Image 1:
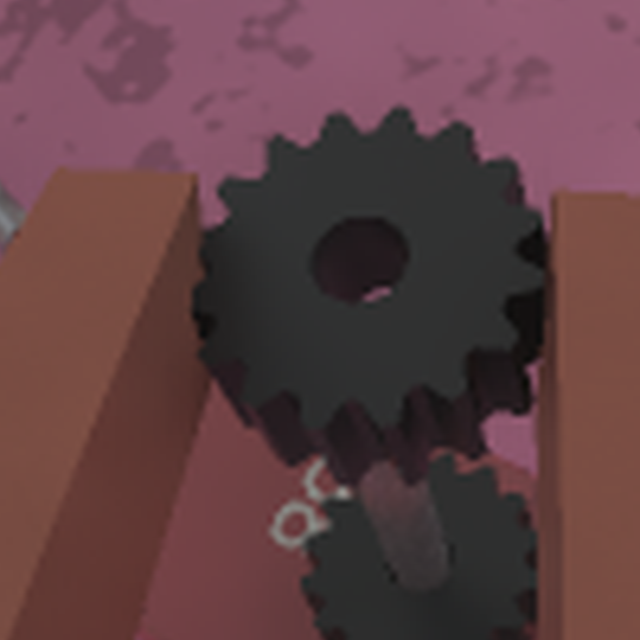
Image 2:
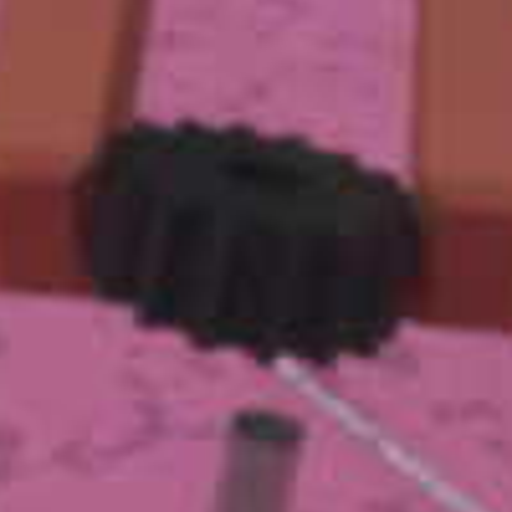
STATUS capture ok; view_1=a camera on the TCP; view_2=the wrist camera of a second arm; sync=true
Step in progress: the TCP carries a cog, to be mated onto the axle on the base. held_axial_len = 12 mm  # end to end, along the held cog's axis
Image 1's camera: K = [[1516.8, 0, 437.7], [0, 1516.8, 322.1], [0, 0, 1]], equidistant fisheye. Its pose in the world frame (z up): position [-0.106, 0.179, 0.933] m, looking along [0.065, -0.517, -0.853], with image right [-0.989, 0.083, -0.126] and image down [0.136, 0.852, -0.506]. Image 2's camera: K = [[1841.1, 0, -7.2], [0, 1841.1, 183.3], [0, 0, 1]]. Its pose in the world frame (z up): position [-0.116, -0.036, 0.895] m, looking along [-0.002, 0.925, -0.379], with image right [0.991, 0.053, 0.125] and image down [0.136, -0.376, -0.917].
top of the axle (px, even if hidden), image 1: (355, 386)
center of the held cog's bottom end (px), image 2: (238, 294)

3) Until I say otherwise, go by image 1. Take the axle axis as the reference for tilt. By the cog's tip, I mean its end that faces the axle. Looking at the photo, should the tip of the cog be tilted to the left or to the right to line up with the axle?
To the left.

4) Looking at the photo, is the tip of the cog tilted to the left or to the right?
To the right.
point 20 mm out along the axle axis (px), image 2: (309, 228)
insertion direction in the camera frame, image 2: [-0.13, 0.92, 0.38]

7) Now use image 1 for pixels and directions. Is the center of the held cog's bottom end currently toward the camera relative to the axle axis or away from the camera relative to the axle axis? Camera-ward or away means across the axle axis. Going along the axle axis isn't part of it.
toward

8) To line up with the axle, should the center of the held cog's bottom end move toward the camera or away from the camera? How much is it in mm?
3 mm away
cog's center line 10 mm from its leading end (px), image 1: (363, 269)
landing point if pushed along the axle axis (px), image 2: (215, 411)
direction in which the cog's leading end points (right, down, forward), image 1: [0.16, 0.47, 0.87]
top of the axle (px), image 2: (267, 427)
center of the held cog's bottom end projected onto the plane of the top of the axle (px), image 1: (408, 395)
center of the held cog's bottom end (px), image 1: (387, 328)
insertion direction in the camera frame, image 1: [0.13, 0.51, 0.85]
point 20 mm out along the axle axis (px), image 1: (312, 268)

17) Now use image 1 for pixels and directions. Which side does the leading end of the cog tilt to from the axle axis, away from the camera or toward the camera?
away

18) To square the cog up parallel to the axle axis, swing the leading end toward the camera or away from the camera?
toward

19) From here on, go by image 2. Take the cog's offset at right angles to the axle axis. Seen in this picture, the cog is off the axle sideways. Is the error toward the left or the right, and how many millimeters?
Toward the left, 5 mm
